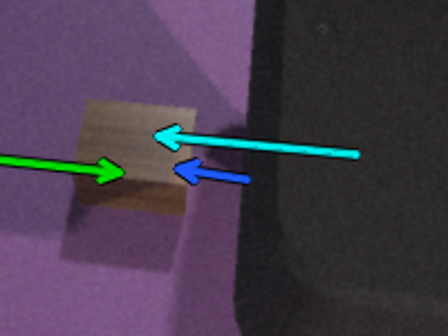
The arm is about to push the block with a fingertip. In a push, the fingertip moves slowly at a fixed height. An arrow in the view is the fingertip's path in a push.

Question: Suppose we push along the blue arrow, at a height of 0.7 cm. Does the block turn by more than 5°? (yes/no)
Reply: no
